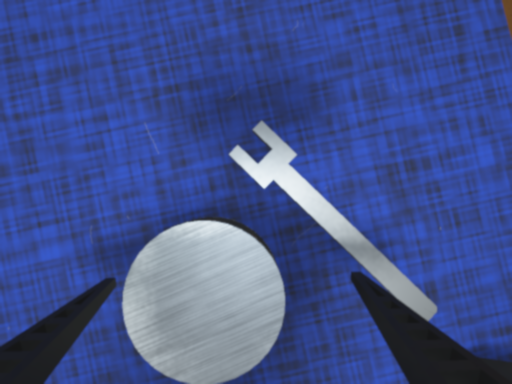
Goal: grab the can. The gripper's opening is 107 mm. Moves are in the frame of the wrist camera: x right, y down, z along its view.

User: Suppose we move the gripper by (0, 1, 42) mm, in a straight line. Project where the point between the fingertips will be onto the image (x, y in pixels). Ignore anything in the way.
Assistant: (238, 259)

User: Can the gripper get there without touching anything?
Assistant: No
